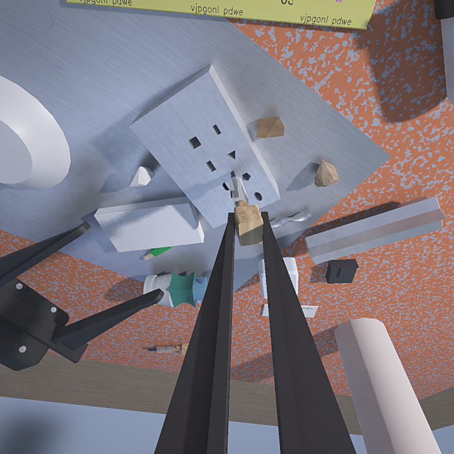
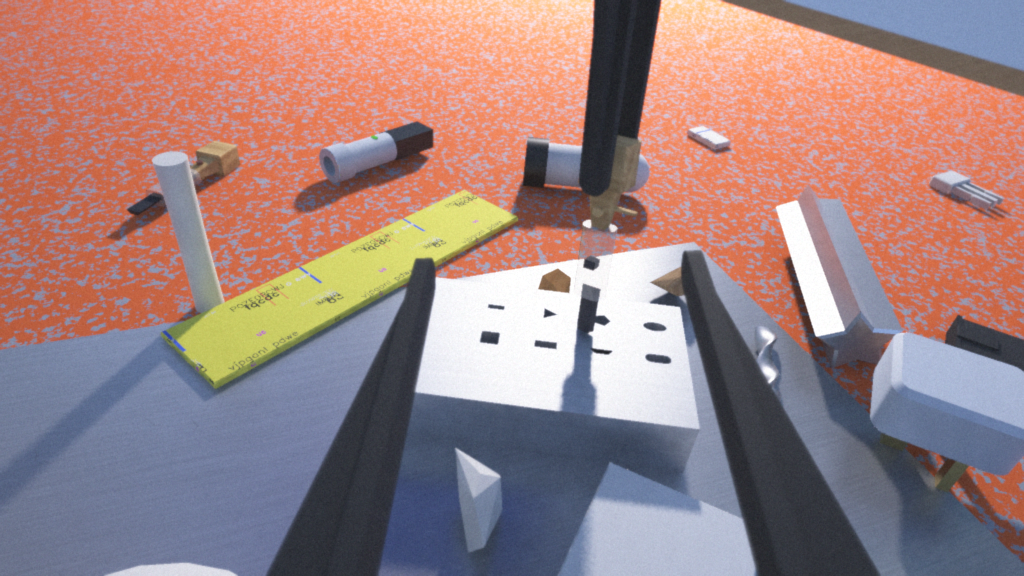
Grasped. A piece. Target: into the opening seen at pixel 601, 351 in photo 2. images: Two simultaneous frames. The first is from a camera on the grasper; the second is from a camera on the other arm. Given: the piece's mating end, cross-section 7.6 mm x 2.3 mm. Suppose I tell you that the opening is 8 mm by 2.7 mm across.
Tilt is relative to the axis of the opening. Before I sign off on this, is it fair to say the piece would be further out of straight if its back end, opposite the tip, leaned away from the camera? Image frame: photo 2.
Yes

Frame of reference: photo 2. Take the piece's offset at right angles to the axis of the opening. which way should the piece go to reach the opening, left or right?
right

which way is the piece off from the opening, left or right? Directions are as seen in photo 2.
left

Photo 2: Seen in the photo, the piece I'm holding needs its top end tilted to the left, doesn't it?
No

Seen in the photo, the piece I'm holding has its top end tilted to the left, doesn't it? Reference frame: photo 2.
Yes

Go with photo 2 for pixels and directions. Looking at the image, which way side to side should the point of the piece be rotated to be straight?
Left

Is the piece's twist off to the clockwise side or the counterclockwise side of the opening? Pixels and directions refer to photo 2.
clockwise

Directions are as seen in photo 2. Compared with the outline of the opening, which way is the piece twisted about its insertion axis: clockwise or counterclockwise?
It's twisted clockwise.

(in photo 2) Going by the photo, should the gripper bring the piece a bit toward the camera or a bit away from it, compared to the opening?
A bit toward the camera, 10 mm.

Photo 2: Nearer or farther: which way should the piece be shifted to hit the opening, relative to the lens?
Nearer

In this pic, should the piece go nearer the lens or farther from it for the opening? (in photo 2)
Nearer
